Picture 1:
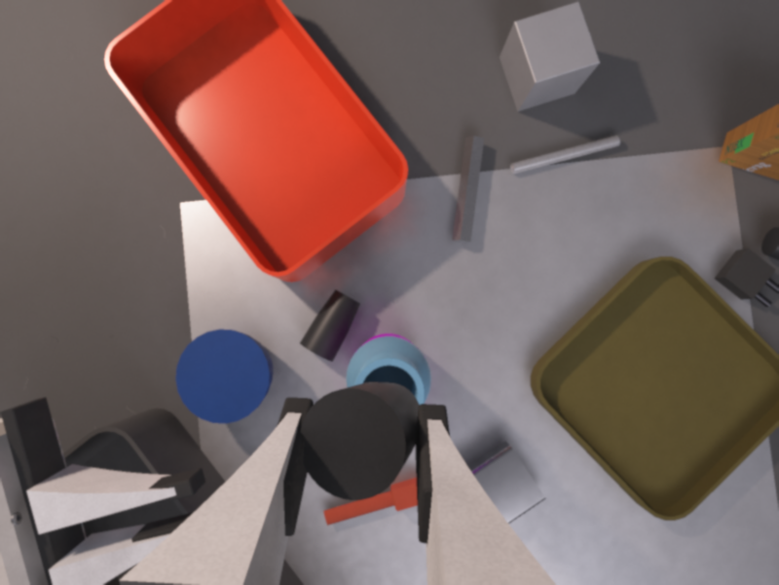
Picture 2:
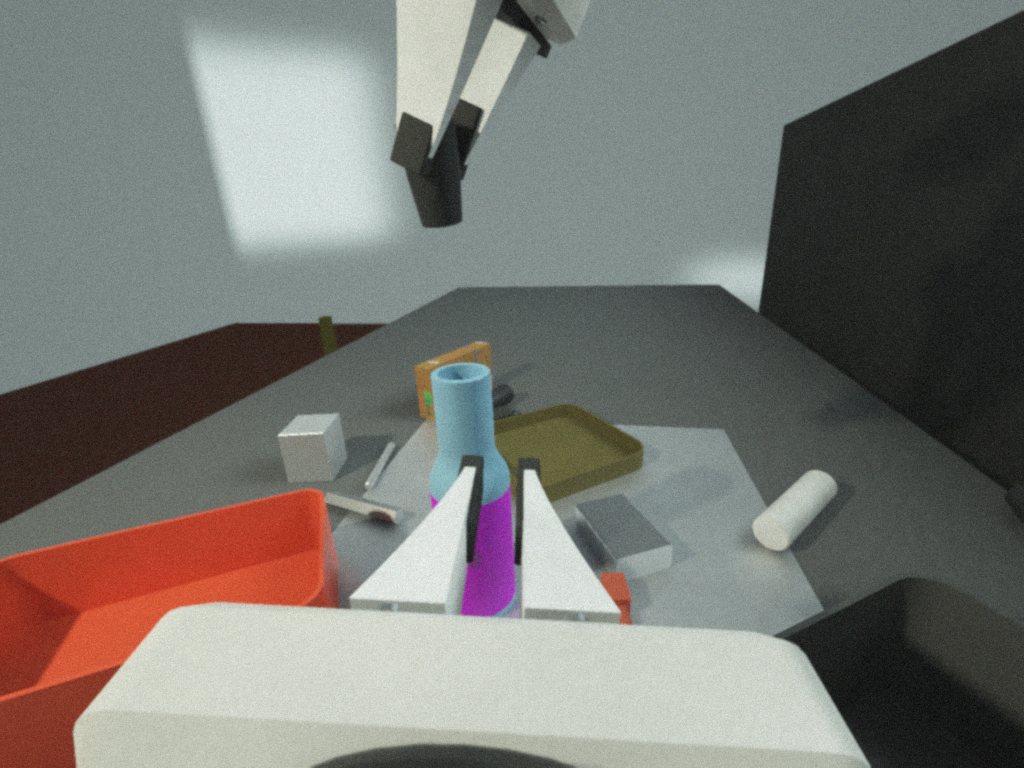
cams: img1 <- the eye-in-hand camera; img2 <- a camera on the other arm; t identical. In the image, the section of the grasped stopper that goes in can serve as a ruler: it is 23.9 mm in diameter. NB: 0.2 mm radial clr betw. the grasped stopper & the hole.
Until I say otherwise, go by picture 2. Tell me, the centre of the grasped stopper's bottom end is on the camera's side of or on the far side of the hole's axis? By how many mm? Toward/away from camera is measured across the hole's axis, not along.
1.2 mm to the far side
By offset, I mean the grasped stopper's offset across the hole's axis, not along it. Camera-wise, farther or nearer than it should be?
Farther
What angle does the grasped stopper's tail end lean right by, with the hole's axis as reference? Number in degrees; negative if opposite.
-5
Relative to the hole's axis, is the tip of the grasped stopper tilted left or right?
Right
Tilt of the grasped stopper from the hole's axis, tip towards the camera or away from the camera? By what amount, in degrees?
11° away
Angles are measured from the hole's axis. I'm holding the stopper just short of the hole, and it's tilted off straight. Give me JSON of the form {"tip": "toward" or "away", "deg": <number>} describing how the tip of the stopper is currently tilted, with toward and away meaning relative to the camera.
{"tip": "away", "deg": 11}
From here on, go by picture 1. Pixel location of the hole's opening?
(389, 393)
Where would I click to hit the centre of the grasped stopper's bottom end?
(389, 415)
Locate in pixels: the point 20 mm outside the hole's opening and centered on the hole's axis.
(389, 400)
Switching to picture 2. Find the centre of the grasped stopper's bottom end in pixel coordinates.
(442, 222)
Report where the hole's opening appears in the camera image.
(460, 372)
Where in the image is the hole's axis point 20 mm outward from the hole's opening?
(457, 335)
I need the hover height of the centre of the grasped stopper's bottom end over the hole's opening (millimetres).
74.6
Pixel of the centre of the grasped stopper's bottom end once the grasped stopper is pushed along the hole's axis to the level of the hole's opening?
(455, 371)
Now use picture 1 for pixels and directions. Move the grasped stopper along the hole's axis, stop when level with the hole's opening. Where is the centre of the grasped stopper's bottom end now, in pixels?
(389, 387)
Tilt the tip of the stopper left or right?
Left
